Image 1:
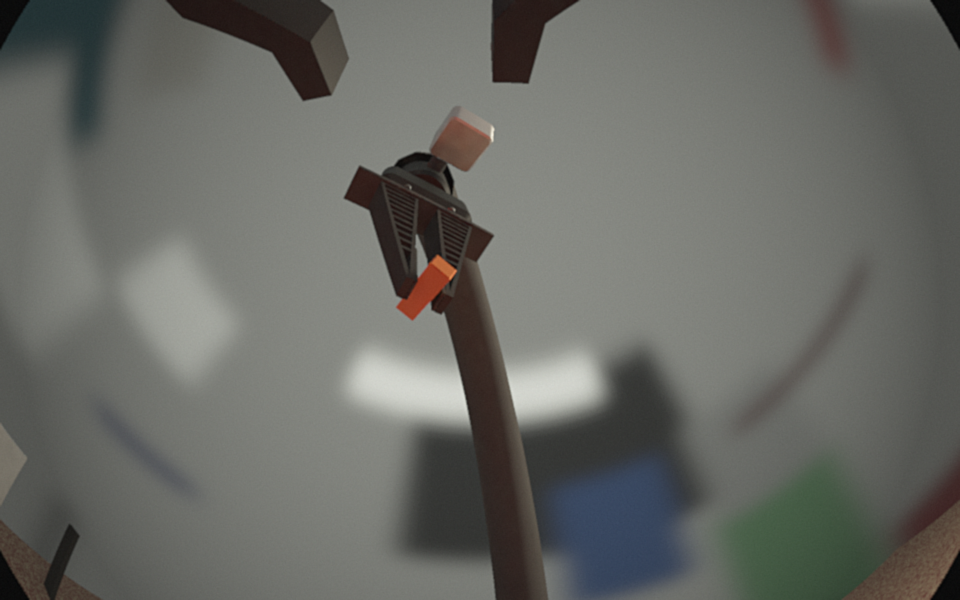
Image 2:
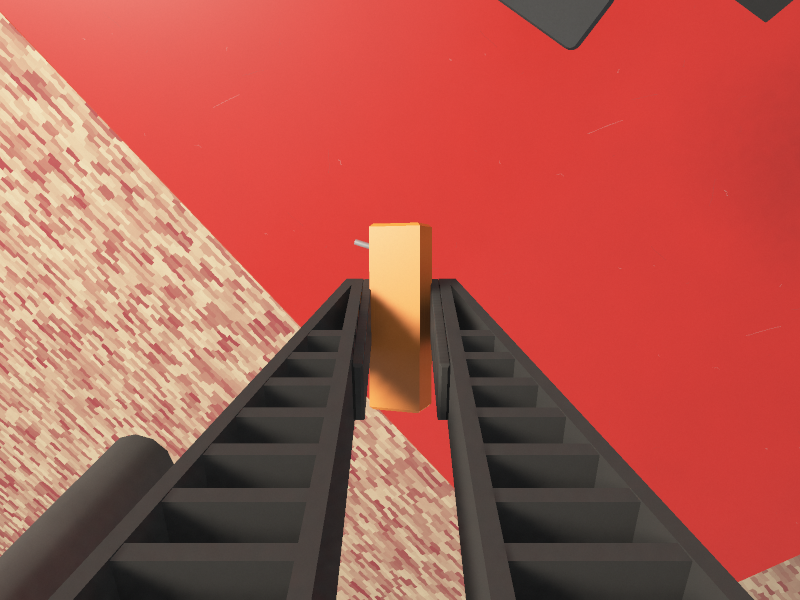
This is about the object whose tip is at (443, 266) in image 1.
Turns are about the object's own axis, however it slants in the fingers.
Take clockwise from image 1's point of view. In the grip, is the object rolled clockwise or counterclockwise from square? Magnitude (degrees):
Clockwise, 21.4°
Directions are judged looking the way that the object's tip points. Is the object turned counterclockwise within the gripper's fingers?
Yes
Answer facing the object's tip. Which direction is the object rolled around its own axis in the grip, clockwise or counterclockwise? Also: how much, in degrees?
Clockwise, 21.4°
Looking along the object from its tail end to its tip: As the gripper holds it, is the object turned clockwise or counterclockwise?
Counterclockwise
